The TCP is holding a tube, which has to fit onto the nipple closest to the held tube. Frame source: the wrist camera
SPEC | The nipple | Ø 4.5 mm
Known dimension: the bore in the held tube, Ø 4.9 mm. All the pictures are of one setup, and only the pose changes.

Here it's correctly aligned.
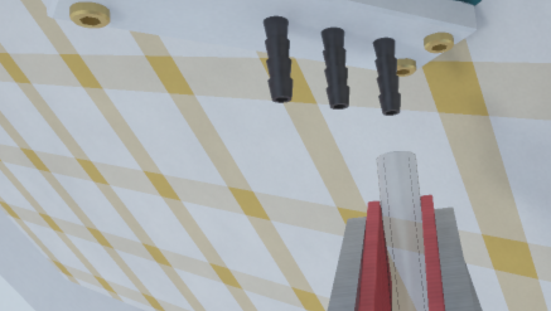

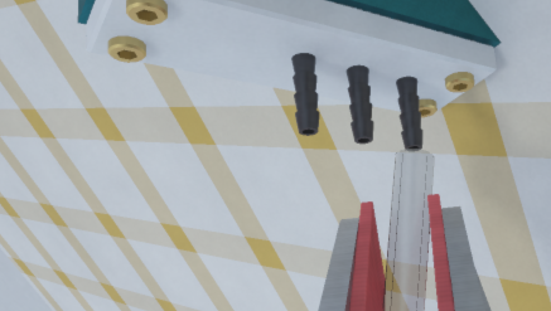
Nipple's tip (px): [413, 148]
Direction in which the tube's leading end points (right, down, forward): [0.07, -0.96, 0.25]

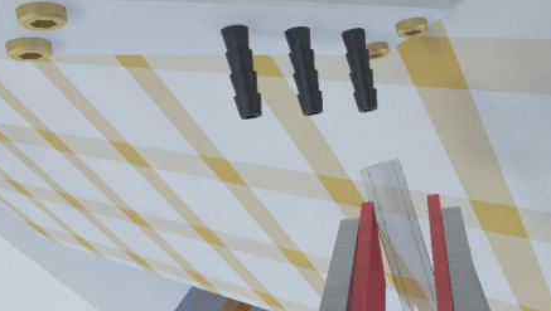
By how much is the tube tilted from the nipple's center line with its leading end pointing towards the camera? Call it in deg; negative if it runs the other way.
9.1
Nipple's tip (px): [368, 110]
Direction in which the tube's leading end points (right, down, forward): [-0.28, -0.95, -0.15]

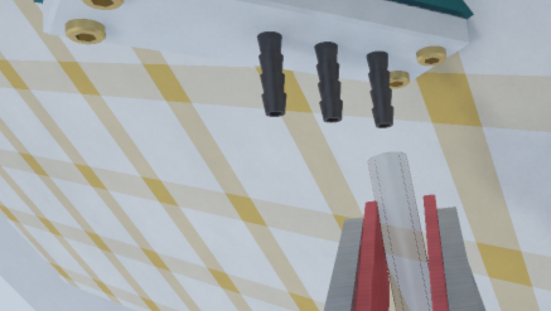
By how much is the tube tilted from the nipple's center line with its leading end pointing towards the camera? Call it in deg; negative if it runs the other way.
-0.2
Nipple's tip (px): [384, 125]
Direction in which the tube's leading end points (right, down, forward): [-0.19, -0.97, 0.16]

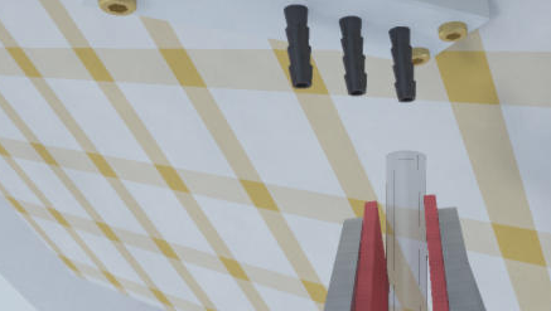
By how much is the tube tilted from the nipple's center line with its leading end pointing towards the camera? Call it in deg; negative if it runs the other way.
0.3
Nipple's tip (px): [406, 99]
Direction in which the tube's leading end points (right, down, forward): [-0.01, -0.99, 0.15]

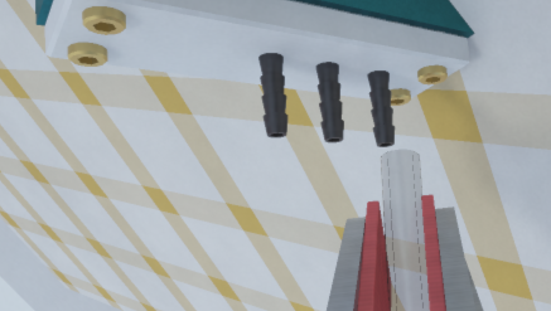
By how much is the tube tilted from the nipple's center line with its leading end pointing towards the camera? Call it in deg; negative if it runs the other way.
-5.2
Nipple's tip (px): [385, 144]
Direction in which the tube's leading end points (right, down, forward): [-0.07, -0.97, 0.25]

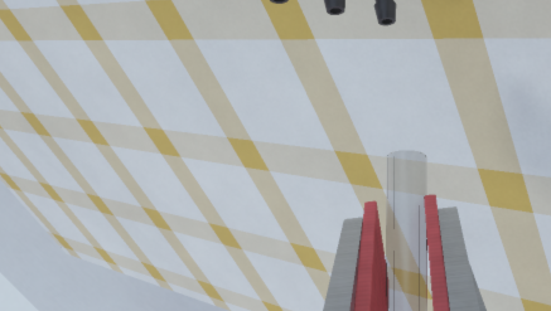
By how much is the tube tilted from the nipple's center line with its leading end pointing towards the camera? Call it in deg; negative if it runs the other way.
-0.5
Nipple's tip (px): [386, 21]
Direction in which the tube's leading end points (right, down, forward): [0.00, -0.99, 0.17]

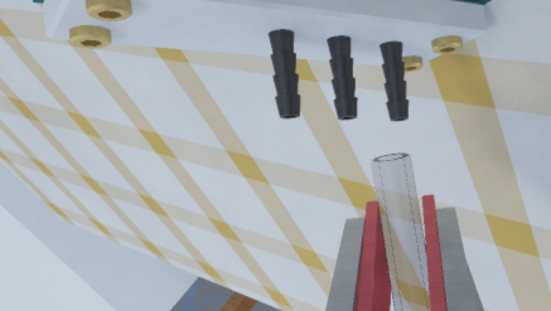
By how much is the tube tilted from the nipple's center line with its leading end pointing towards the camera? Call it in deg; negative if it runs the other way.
-1.9
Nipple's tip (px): [399, 119]
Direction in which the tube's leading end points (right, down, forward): [-0.16, -0.98, 0.07]
